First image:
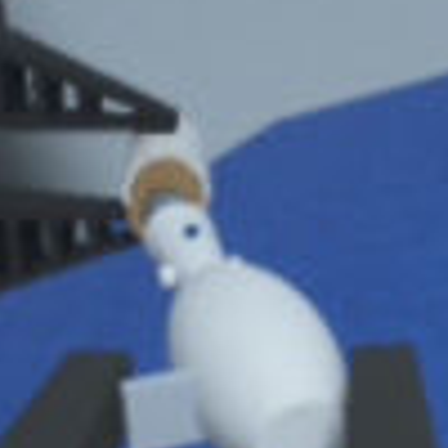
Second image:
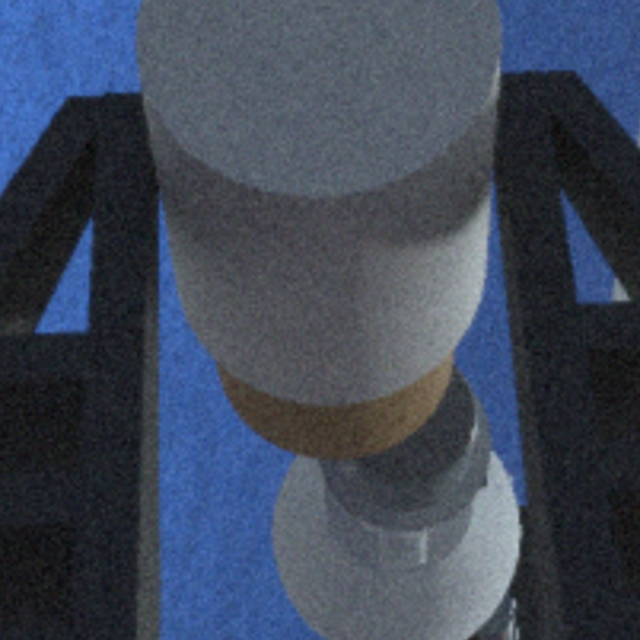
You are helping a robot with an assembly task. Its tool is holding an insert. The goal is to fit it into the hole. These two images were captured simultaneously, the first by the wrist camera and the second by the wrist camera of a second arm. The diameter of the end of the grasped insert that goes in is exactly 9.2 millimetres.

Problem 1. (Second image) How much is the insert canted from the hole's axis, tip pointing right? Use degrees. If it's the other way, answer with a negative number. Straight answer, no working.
0.4
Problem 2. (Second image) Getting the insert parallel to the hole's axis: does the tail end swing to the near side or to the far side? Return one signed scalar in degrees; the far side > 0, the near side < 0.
-11.7
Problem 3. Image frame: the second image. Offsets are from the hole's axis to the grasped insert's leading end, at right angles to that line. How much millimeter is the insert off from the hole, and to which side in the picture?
4.4 mm to the right
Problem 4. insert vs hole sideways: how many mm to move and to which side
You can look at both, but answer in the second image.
4.4 mm, left
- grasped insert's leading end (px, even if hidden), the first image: (165, 213)
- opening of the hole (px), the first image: (166, 212)
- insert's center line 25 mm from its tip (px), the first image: (197, 267)
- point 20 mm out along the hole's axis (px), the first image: (166, 254)
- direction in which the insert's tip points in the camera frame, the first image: [-0.36, -0.35, 0.86]
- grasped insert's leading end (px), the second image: (406, 415)
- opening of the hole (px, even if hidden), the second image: (334, 346)
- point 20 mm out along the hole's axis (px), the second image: (341, 465)
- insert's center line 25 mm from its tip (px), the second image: (401, 475)
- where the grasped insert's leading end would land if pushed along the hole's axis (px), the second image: (407, 343)
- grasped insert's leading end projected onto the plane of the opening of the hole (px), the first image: (165, 191)
